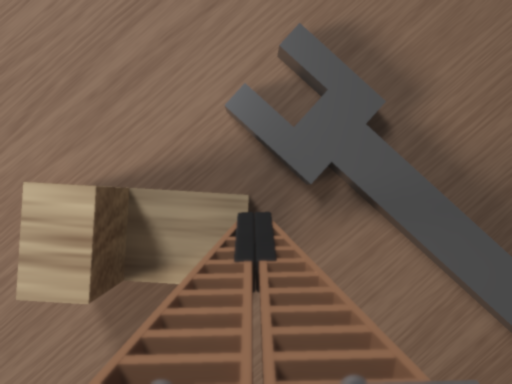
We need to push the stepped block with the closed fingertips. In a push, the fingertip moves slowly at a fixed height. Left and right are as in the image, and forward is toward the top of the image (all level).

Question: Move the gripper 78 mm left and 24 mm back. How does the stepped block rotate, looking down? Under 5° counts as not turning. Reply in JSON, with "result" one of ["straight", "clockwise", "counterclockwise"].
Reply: {"result": "clockwise"}

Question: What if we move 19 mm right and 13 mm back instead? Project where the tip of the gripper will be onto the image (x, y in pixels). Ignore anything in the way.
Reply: [299, 255]
